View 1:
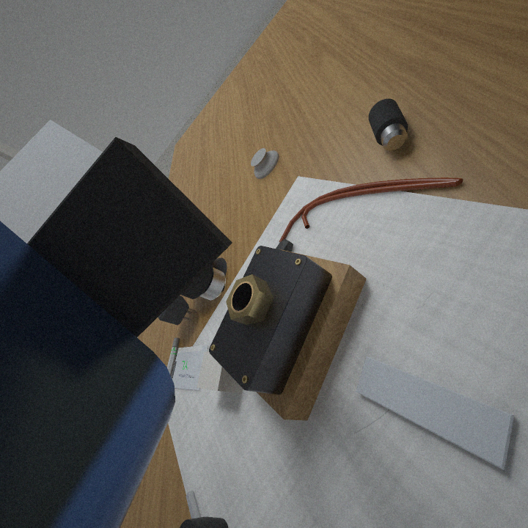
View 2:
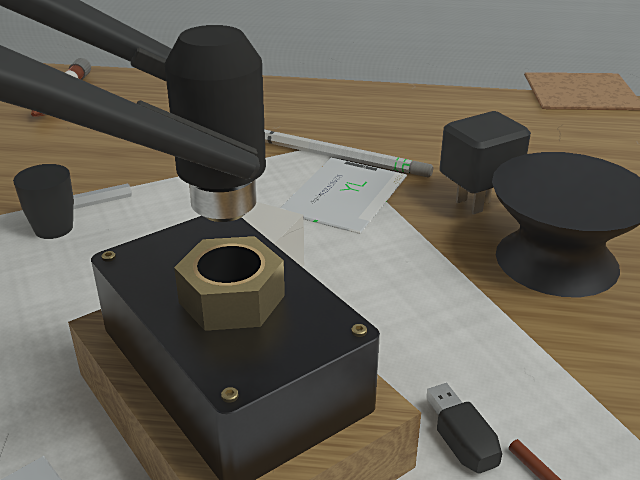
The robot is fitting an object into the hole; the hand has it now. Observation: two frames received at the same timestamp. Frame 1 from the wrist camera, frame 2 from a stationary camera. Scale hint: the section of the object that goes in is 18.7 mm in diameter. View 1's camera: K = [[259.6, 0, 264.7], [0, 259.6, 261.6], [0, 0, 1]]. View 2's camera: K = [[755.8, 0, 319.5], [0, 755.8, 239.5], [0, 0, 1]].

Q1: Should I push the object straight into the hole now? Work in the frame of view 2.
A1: Yes. It's lined up and straight, so push it straight in.
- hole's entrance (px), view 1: (241,296)
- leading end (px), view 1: (218,287)
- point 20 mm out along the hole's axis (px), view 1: (217,286)
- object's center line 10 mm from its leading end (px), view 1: (205,281)
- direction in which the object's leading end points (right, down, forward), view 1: [0.68, 0.40, 0.61]
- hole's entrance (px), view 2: (229,263)
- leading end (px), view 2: (224,209)
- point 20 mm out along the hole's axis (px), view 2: (224,207)
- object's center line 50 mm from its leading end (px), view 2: (211,39)
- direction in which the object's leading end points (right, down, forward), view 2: [-0.01, 0.83, 0.56]
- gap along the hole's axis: 19.0 mm
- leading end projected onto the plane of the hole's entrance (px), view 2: (228,263)
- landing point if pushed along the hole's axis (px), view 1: (241,296)
